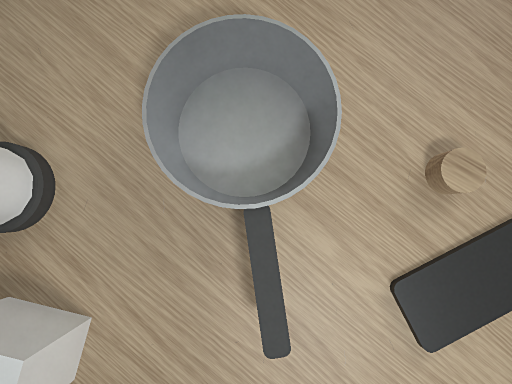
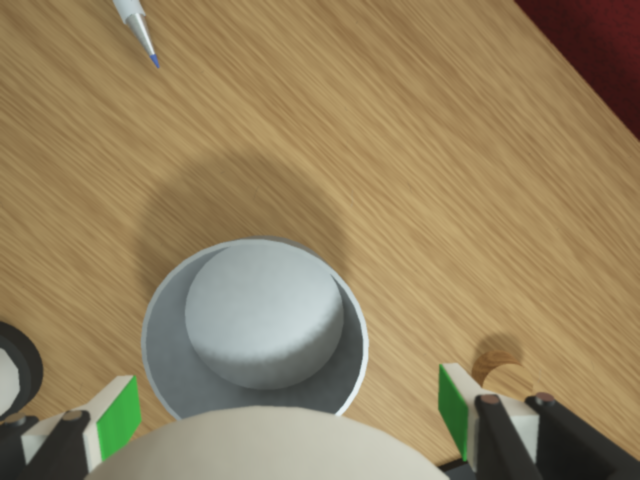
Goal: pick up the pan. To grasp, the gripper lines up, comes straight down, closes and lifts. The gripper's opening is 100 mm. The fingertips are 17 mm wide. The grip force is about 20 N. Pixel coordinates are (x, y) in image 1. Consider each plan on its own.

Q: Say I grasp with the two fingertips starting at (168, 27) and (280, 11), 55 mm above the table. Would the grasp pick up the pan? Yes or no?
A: No

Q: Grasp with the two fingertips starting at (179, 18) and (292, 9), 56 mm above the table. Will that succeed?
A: No
